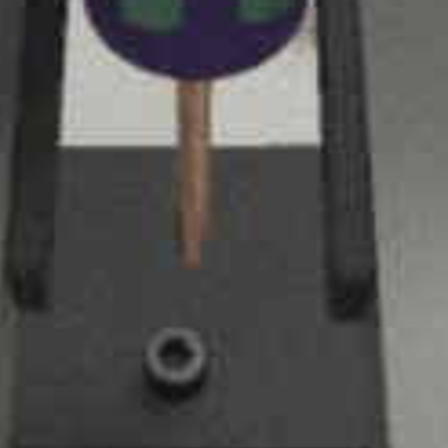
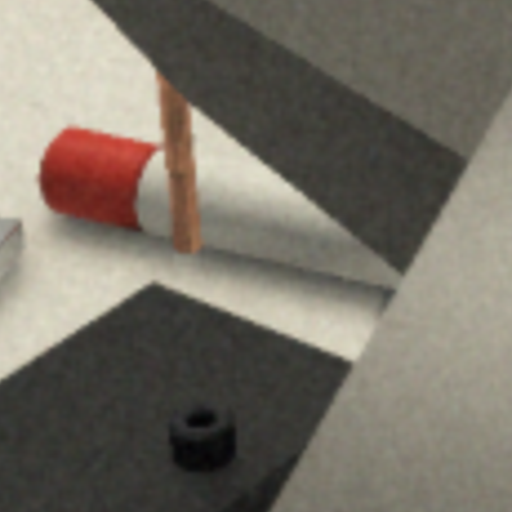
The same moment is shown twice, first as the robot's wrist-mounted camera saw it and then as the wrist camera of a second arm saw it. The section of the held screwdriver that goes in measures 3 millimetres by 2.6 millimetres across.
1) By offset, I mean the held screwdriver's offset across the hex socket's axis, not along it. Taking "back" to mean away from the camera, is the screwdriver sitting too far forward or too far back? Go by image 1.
too far back
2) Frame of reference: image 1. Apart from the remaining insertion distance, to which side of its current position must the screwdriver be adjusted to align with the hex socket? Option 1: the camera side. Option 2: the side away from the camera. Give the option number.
1
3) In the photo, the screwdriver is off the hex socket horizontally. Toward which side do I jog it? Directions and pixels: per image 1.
The left side
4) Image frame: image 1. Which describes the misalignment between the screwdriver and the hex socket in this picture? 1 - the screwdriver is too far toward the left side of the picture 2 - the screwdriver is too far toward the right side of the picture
2
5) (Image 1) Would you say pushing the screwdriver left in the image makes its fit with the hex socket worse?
No
